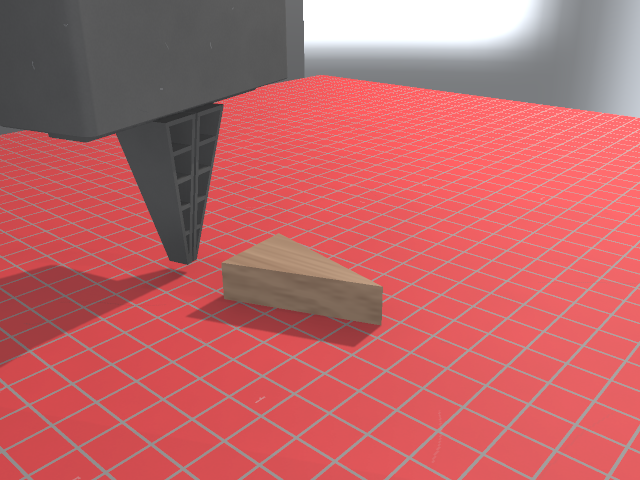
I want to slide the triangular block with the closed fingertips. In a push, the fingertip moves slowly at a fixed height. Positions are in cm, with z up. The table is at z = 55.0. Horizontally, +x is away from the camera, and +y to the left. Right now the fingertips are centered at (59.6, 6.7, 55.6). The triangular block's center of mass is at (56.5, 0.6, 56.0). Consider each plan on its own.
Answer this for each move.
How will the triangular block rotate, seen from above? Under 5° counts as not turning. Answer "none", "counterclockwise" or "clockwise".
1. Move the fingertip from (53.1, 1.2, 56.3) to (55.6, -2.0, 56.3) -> counterclockwise
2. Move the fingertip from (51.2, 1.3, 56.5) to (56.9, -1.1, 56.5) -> counterclockwise
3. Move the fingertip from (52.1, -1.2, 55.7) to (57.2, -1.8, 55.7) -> counterclockwise
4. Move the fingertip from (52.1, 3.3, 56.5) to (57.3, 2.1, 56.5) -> clockwise
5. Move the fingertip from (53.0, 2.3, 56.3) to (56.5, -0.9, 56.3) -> counterclockwise
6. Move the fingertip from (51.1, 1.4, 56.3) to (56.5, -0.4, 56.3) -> counterclockwise
